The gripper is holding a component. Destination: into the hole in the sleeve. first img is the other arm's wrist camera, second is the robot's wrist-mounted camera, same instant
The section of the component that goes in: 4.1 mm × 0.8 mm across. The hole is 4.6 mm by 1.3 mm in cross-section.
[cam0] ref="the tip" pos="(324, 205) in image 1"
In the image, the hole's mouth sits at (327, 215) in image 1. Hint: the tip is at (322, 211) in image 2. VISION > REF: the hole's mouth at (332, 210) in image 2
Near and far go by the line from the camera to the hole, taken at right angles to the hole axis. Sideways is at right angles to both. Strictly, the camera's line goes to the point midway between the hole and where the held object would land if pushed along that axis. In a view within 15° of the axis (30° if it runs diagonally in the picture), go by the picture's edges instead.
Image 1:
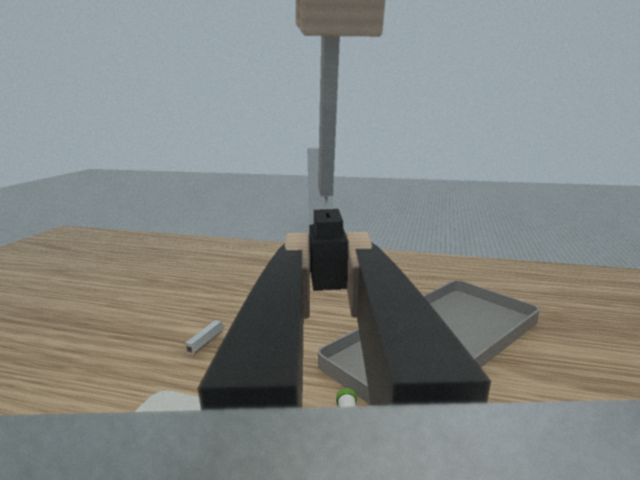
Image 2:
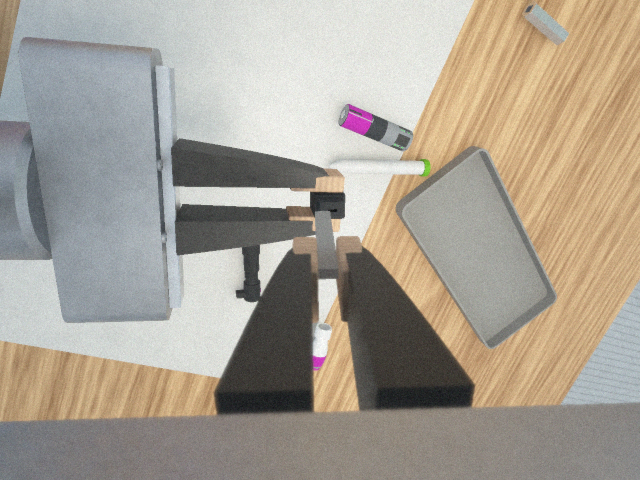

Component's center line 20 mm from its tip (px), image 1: (326, 141)
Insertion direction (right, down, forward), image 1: [0.01, 0.91, 0.41]
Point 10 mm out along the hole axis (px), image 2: (336, 217)
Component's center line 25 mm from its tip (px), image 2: (324, 232)
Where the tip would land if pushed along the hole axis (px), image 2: (320, 207)
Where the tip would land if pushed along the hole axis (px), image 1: (324, 222)

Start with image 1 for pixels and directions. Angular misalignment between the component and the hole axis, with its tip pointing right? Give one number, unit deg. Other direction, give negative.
-2

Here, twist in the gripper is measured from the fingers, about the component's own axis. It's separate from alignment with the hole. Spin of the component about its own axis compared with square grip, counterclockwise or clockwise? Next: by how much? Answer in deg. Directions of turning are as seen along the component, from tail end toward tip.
Hard to tell from this view: somewhere between 14 degrees clockwise and 14 degrees counterclockwise. I'd look again from closer, or from another side.

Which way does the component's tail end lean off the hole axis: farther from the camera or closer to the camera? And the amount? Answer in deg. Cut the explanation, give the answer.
7 degrees closer

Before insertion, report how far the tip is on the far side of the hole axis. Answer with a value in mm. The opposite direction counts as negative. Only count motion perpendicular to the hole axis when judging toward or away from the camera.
-6.1

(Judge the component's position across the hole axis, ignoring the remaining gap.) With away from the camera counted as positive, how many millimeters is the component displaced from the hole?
-6.1 mm

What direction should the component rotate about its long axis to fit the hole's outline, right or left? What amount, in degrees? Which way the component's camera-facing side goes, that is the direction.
Can't tell exactly from this view: probably between 5 degrees left and 24 degrees right. A closer look or another angle would help.

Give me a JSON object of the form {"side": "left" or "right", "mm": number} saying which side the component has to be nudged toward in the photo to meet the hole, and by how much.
{"side": "right", "mm": 0.9}

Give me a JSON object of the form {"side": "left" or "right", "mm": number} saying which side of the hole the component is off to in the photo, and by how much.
{"side": "left", "mm": 0.9}

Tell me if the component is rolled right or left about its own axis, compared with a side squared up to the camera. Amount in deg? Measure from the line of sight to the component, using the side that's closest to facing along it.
Can't tell exactly from this view: probably between 10 degrees left and 26 degrees right. A closer look or another angle would help.

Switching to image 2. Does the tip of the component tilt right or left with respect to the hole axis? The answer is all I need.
Right

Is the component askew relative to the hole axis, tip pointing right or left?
Right
